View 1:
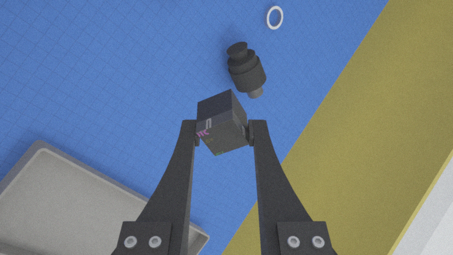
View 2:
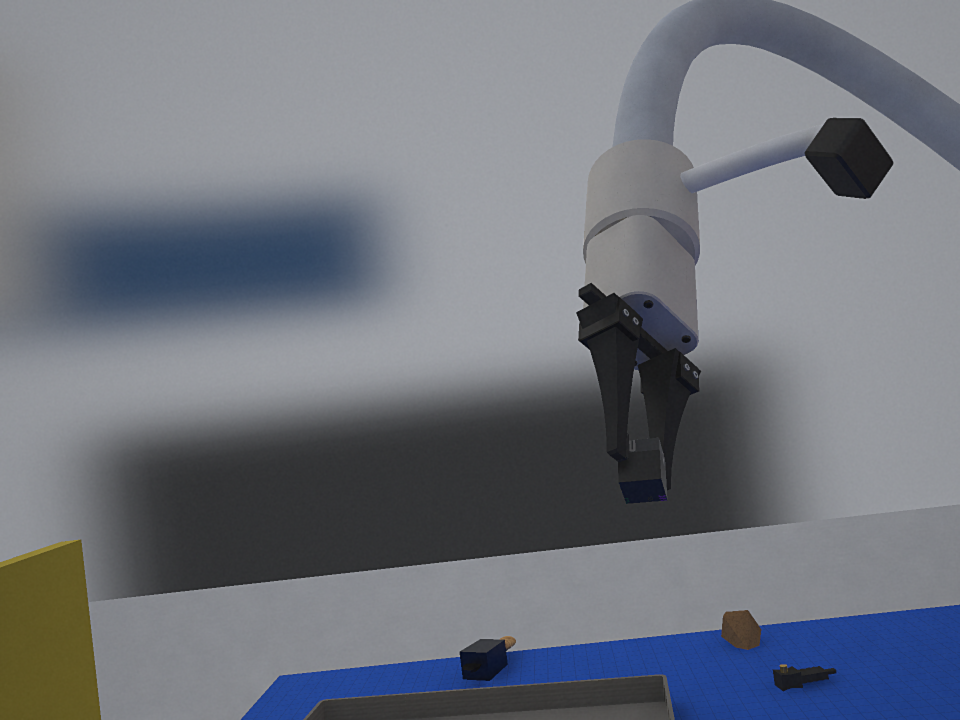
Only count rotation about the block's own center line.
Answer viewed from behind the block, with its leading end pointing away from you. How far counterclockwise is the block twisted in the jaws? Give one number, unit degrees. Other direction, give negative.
27
